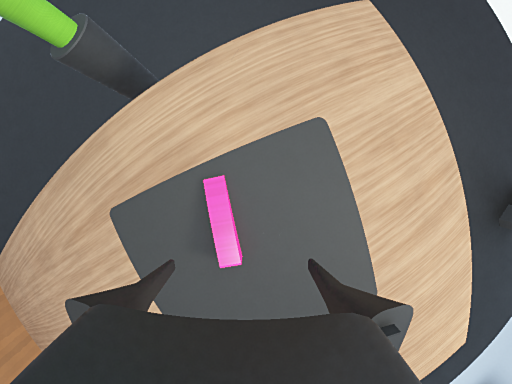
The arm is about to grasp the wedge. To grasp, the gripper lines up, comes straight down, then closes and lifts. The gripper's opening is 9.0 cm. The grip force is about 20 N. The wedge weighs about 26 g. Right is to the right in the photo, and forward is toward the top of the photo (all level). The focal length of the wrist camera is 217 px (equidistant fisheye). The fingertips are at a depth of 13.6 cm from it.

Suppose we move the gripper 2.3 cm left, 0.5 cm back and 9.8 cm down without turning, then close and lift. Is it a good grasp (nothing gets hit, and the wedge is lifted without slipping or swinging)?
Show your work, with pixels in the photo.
Open fingertips: [185, 231] and [266, 231]
Their height above the table: 0.6 cm
Way in: clear.
The fingers overlap it by 1.1 cm from their tips.
Width at the pads: 2.4 cm
Once gripped, the pads press on it about 10° from head-on.
Weight: about 26 g
Center of mass: [224, 231], 0.1 cm horizontally from the middle of where it's gripped
The pads can hold that.
Answer: Yes.
